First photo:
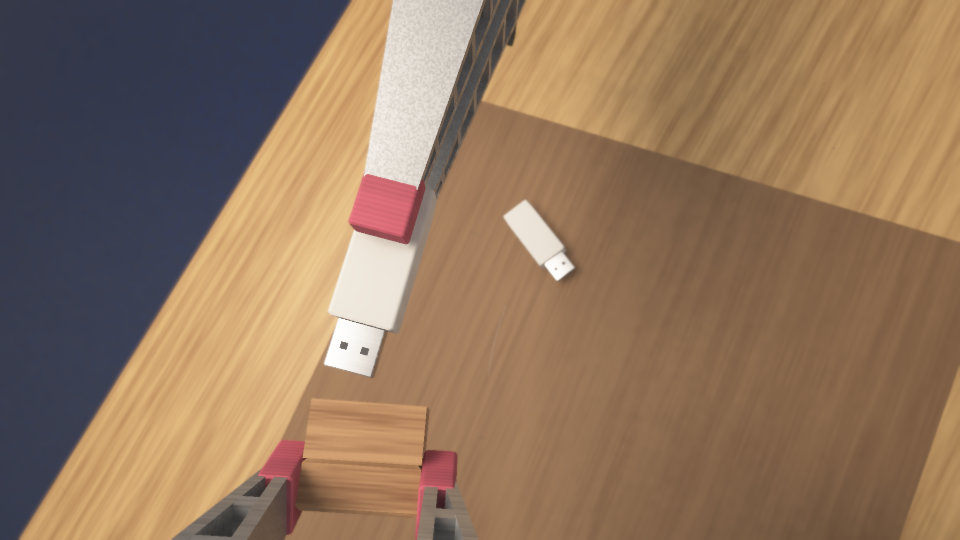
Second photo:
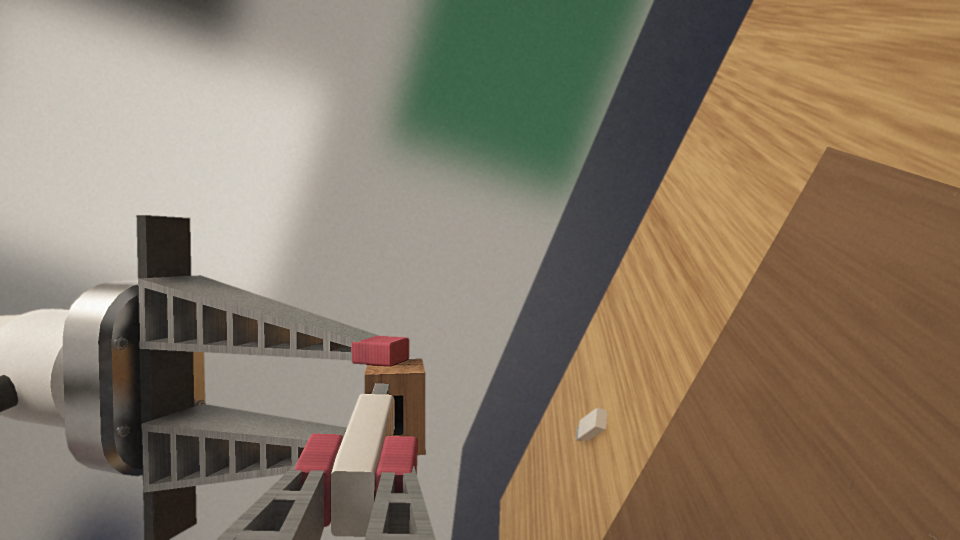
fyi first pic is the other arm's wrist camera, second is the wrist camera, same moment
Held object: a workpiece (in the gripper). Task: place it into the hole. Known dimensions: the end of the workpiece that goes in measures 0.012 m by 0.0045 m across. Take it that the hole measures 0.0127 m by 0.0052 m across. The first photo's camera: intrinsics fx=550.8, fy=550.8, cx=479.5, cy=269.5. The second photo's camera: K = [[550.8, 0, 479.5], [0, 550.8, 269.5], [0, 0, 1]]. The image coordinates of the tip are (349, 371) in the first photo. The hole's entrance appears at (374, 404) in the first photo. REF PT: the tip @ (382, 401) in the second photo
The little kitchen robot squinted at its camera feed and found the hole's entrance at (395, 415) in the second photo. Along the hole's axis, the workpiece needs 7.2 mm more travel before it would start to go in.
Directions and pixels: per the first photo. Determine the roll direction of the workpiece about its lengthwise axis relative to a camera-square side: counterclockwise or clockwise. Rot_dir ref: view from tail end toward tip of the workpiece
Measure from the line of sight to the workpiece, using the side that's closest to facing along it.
clockwise
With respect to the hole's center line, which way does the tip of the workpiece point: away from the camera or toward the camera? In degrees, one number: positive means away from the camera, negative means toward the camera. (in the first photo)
8
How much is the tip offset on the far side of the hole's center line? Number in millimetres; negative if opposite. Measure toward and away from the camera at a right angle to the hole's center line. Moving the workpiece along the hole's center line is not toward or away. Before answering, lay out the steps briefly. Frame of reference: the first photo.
The first photo: tip at (349, 371), hole at (374, 404)
The second photo: tip at (382, 401), hole at (395, 415)
Let g be the gap along the axis, d the offset away from the first photo's camera, and s the offset to the right in the first photo
s ≈ -7.1 mm
In the first photo it looks 7.3 mm out along the axis: 1.0 g - 0.04 d = 7.3
In the second photo it looks -4.0 mm across the axis (right is positive): 0.98 d + 0.18 s = -4.0
Solving: g = 7.2 mm, d = -2.8 mm
Final answer: -2.8
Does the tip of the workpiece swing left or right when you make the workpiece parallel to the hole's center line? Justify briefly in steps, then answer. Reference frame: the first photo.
Tip at (349, 371)
30 mm back along its center line: (384, 255)
If it were straight, that would be at (364, 255)
The difference has a component of 20.3 px right
At about 3.95 px/mm, that's 20.3 / 3.95 = 5.1 mm
Its tail end leans asin(5.1 / 30) = 10° that way, so its tip points left
Final answer: right
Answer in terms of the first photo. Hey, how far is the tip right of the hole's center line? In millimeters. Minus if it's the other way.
-7.1
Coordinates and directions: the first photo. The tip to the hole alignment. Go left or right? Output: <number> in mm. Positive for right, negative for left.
7.1
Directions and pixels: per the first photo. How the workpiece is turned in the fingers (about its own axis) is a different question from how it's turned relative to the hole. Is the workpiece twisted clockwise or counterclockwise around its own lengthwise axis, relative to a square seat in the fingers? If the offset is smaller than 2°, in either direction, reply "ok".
ok
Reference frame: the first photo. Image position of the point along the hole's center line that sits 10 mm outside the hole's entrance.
(379, 364)
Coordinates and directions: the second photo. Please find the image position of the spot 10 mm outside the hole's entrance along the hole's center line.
(395, 425)
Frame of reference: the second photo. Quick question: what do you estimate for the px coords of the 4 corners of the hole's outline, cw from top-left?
(386, 395), (403, 395), (403, 434), (387, 435)
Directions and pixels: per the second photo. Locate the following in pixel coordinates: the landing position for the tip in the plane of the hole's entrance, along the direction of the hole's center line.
(382, 395)
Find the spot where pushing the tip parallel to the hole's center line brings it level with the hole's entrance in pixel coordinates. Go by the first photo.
(345, 401)
